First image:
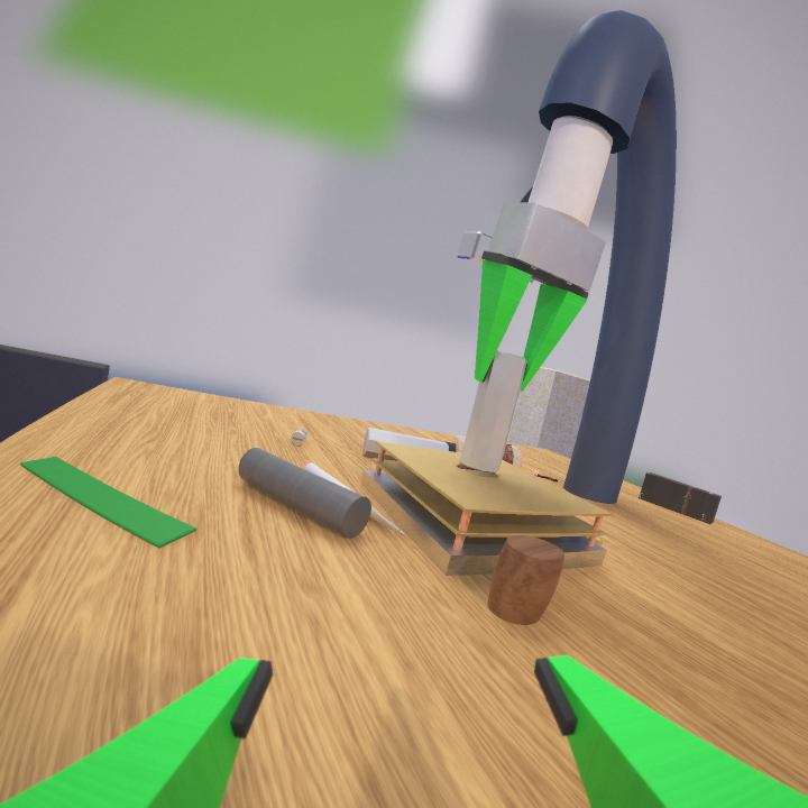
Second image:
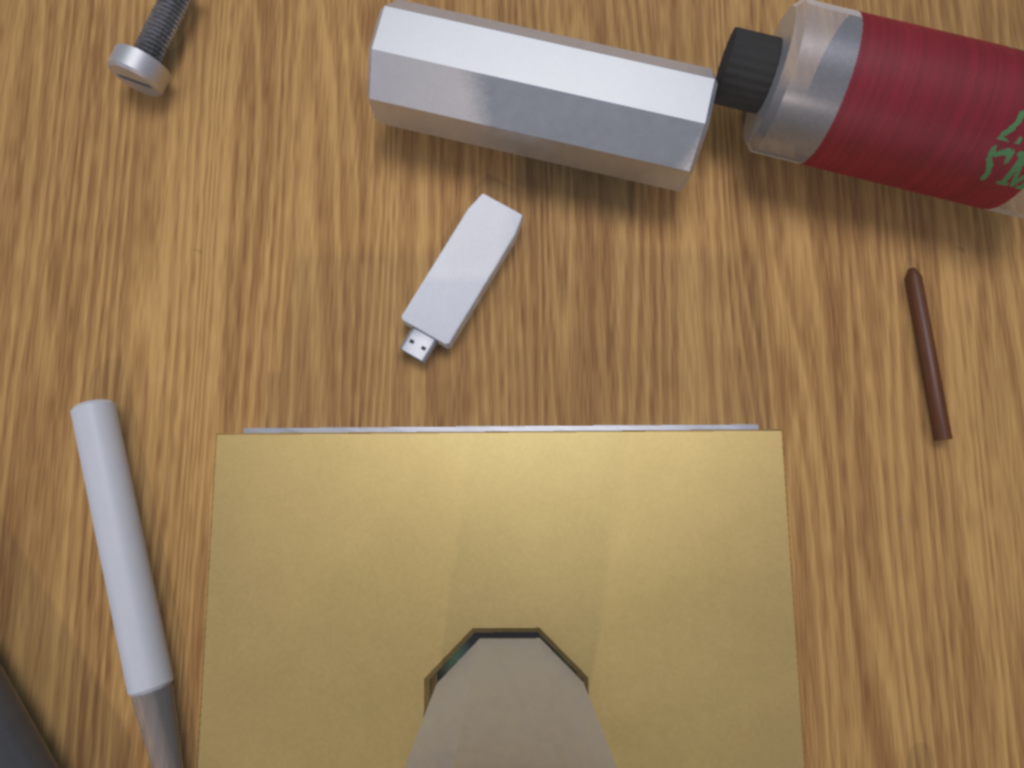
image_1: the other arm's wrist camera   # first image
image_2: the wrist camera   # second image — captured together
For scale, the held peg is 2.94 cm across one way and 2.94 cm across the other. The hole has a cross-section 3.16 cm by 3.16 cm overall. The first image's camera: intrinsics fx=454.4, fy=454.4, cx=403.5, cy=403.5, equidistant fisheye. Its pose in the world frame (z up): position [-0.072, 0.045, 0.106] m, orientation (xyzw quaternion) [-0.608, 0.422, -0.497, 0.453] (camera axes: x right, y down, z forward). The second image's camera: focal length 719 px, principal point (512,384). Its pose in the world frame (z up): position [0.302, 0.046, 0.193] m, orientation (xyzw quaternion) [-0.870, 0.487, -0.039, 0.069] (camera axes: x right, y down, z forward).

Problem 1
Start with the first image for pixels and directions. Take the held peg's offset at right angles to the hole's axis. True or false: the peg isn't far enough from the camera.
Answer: False
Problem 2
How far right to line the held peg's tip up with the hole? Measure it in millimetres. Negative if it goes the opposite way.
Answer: -0.2
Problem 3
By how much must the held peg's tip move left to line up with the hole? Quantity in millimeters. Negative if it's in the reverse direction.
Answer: 0.2
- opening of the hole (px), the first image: (477,470)
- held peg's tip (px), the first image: (479,467)
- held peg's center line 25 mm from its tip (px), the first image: (487,435)
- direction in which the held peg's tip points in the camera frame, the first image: [-0.23, 0.97, 0.10]
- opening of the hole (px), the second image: (506,714)
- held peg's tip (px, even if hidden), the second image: (510,713)
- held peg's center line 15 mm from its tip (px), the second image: (510,738)
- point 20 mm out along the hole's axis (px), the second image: (505,747)
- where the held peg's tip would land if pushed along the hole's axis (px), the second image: (510,710)
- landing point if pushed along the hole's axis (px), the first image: (478,470)
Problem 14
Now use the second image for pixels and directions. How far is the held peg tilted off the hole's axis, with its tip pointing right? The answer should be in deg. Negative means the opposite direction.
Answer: 0
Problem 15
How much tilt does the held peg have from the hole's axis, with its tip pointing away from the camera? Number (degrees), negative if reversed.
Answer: 0
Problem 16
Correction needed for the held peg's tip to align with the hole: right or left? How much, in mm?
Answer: 0.8 mm left
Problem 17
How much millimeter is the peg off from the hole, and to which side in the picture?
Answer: 0.8 mm to the right
